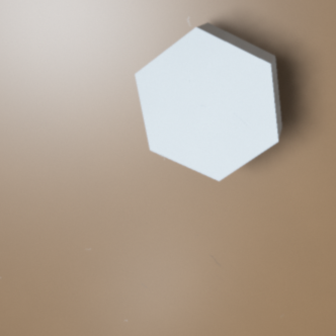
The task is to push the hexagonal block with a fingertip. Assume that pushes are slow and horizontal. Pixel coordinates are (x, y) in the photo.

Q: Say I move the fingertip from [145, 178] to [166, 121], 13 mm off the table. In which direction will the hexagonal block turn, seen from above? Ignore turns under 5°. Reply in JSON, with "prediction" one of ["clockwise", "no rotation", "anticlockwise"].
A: {"prediction": "clockwise"}
